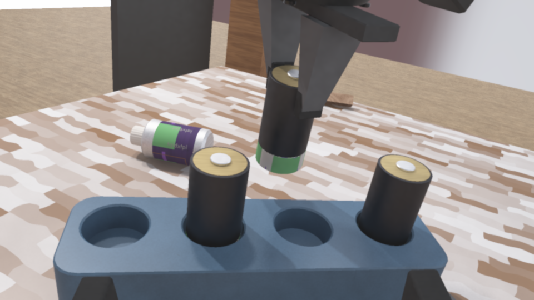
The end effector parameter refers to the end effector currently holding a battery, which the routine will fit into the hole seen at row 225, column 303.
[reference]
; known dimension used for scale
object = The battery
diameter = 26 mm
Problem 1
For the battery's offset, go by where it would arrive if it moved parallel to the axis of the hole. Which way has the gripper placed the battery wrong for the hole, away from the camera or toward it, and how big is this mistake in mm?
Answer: Away from the camera, 30.1 mm.
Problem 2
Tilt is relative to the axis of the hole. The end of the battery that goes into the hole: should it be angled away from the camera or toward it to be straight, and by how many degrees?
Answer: Toward the camera, 6°
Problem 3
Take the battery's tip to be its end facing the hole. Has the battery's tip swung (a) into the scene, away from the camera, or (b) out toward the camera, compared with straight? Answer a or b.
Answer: a
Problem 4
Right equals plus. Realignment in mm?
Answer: 19.0 mm
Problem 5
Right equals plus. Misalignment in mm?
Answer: -19.0 mm
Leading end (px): (279, 159)
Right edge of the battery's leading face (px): (302, 164)
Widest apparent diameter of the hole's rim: 59 px
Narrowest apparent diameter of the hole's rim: 36 px
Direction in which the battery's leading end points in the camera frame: [-0.15, 0.80, 0.58]
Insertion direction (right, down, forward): [-0.14, 0.86, 0.48]
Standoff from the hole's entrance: 16.8 mm
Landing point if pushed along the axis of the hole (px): (274, 185)
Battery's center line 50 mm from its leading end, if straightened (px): (294, 71)
